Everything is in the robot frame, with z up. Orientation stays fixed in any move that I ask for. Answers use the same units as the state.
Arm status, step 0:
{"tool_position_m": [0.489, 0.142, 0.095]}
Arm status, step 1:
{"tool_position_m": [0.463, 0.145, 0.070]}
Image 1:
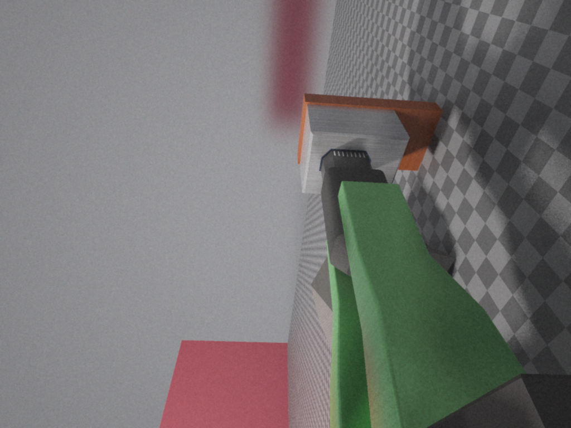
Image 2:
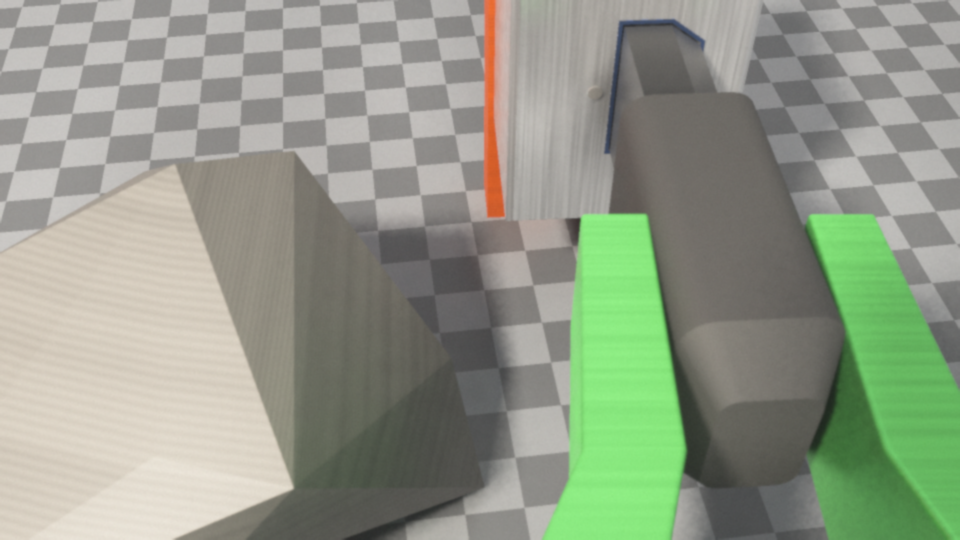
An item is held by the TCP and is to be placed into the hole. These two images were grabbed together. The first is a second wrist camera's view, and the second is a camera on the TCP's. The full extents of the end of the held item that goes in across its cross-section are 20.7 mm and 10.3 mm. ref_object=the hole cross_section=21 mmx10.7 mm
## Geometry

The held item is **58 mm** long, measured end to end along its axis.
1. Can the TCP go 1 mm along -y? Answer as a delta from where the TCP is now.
[0.000, -0.001, 0.000]
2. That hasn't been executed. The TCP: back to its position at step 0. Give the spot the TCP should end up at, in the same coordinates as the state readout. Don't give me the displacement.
[0.489, 0.142, 0.095]
